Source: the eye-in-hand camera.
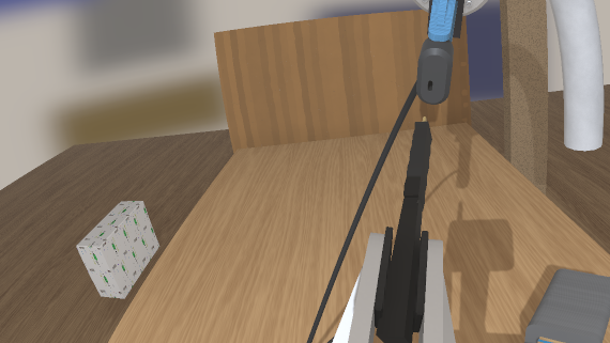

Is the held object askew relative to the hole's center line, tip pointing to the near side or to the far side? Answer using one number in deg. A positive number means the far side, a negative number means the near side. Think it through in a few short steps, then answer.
Tip at [425, 120]
50 mm back along its center line: [407, 248]
If it were straight, that would be at [406, 233]
The difference has a component of 15.7 px to the far side
At about 2.33 px/mm, that's 15.7 / 2.33 = 6.7 mm
Its rear end leans asin(6.7 / 50) = 8° that way, so its tip points to the near side
=> -8
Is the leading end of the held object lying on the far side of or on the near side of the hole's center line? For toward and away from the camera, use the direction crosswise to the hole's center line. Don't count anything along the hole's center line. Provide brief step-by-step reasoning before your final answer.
Tip at [425, 120], hole at [430, 86]
Gap along the axis ≈ 27.7 mm
Pushed straight in, it lands at [431, 82]
Its miss has a component of 3.5 px to the near side
Scale that way ≈ 2.13 px/mm
Offset = 3.5 / 2.13 = 1.6 mm
=> near side
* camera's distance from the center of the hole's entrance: 15.8 cm
